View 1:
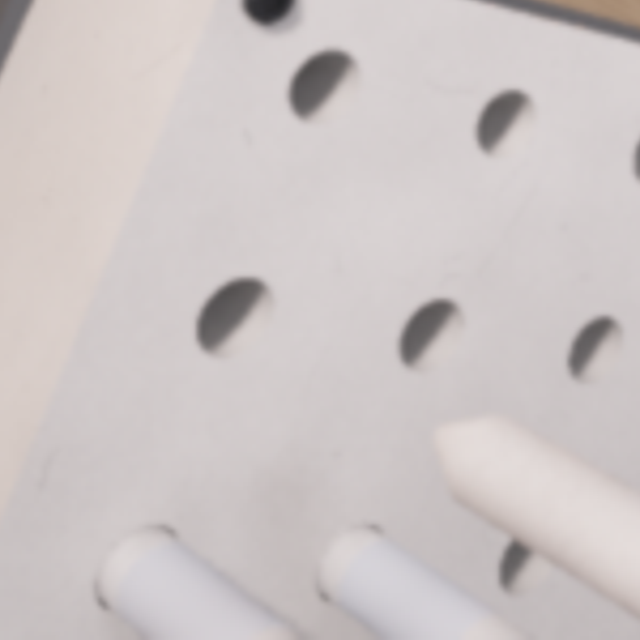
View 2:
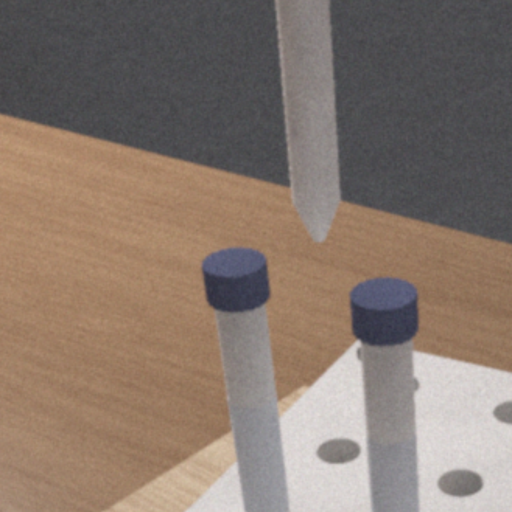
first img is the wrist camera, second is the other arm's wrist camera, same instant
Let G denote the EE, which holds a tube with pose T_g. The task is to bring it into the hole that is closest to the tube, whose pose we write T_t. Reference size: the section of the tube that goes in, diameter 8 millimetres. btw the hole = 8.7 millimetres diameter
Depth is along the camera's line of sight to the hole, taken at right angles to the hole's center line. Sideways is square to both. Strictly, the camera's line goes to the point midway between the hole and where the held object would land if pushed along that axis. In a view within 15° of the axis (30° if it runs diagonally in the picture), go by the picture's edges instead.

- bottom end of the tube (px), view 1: (443, 434)
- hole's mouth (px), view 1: (235, 317)
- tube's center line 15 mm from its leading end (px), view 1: (535, 490)
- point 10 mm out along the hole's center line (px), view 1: (278, 341)
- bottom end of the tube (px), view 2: (319, 239)
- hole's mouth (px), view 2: (338, 451)
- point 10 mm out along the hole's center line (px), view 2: (335, 407)
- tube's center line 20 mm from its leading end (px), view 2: (311, 127)
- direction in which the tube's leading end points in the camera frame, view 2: [0.01, 0.75, 0.67]
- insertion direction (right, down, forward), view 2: [0.03, 0.77, 0.64]
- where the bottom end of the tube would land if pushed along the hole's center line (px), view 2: (337, 449)
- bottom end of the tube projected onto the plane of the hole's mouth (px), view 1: (232, 312)
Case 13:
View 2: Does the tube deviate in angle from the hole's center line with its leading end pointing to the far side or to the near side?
far side
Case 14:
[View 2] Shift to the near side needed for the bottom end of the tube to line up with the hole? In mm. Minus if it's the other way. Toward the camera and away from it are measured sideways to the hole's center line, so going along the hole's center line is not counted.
0.7
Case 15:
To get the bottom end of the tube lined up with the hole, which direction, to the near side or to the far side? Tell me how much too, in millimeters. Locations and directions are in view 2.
0.7 mm to the near side
